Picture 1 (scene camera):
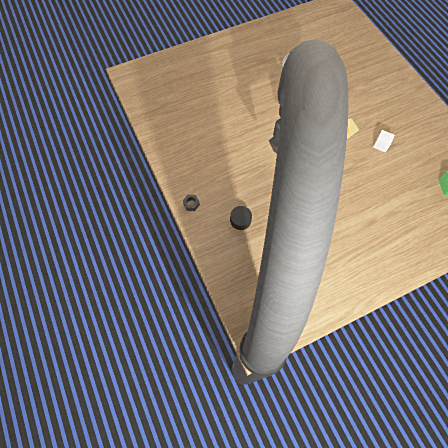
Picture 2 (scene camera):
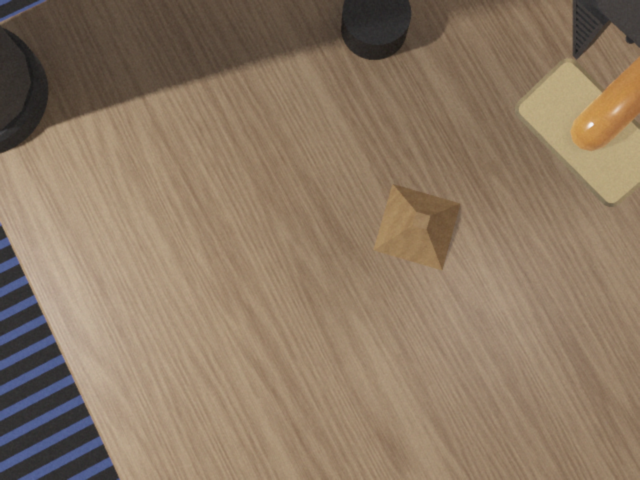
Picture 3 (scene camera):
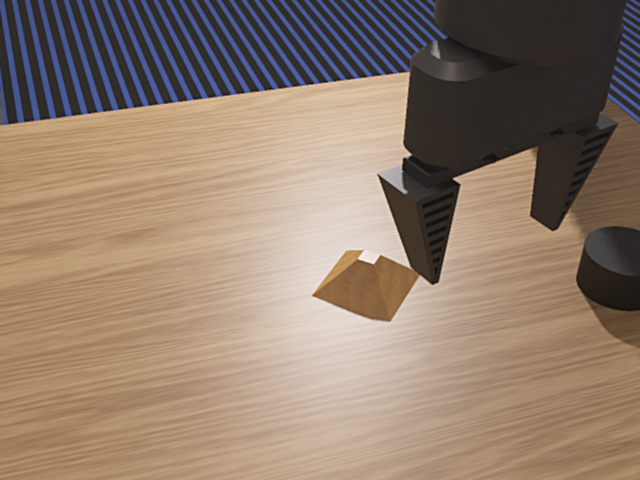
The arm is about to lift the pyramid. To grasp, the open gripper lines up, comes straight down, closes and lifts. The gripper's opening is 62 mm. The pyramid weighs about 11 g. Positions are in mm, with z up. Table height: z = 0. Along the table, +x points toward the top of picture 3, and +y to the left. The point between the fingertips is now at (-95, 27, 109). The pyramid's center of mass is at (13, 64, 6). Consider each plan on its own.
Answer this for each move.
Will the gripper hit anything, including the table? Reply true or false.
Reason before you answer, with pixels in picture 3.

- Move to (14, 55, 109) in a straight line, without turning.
Path of the gripper's tip: (486, 247) to (398, 114)
Height above the table: 109 mm to 109 mm
Nothing is in the way.
Answer: false

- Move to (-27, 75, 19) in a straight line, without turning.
Path of the gripper's tip: (486, 247) to (350, 304)
Height above the table: 109 mm to 19 mm
Nothing is in the way.
Answer: false
